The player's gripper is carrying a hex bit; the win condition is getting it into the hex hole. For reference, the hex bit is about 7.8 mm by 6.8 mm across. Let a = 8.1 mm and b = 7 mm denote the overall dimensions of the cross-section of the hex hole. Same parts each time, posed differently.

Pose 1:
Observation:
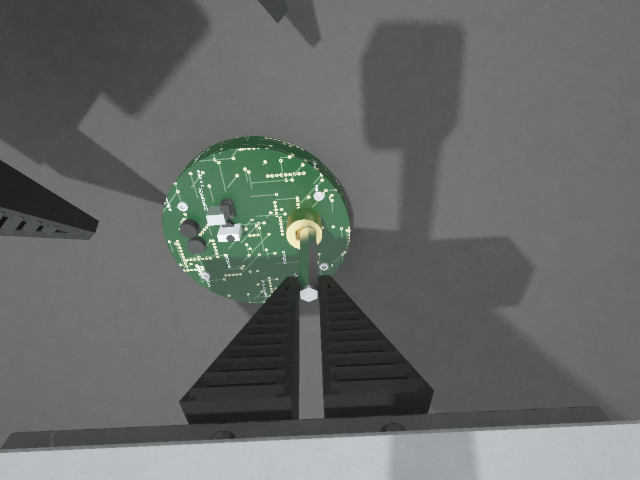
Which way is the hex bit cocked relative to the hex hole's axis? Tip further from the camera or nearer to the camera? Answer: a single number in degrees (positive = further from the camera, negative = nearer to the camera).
0.1

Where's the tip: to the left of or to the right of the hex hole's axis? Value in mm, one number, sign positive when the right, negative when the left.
1.7

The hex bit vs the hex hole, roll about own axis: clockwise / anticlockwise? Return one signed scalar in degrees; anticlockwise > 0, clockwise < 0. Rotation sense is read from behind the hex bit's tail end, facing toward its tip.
-4.2

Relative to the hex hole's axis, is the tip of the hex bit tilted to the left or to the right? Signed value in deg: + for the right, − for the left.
0.5
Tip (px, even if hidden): (308, 234)
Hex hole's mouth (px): (304, 235)

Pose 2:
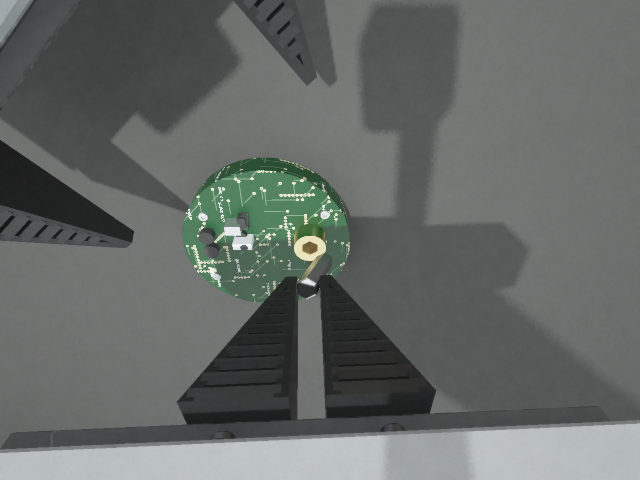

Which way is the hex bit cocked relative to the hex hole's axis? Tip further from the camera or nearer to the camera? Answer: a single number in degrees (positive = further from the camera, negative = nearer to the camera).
25.3

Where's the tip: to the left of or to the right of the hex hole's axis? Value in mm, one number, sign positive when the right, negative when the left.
6.5

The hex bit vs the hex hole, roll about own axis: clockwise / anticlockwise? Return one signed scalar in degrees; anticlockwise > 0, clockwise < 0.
1.4

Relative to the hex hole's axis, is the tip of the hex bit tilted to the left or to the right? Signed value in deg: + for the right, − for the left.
11.3
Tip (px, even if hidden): (324, 260)
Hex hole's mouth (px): (310, 248)

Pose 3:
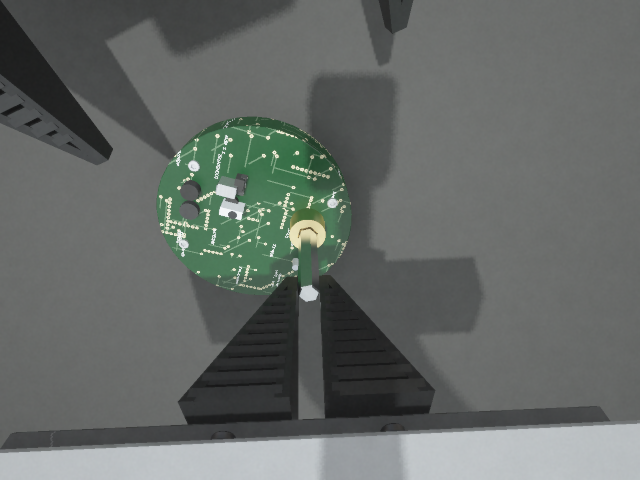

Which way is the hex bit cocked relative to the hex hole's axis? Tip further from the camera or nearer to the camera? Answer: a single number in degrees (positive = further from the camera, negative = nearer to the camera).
0.1

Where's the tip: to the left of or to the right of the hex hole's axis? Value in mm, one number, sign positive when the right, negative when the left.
0.0

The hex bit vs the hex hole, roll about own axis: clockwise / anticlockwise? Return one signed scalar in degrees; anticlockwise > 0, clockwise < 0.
0.0

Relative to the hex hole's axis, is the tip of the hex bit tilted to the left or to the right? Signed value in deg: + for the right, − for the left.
-0.1
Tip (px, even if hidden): (307, 235)
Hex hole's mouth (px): (307, 235)

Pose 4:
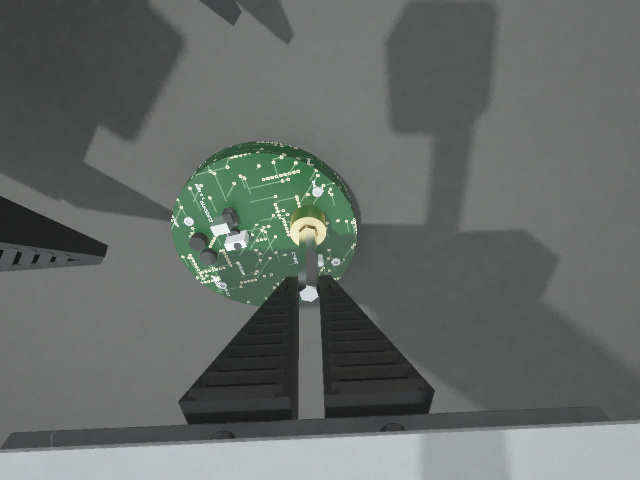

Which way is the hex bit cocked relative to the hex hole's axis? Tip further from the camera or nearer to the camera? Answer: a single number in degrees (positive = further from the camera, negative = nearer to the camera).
0.2

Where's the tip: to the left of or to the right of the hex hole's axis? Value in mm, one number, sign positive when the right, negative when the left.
0.0

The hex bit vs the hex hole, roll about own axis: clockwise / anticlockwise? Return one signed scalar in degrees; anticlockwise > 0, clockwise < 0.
0.0

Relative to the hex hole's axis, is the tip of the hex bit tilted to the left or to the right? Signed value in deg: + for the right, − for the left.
-0.1
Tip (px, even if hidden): (308, 234)
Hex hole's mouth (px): (308, 232)
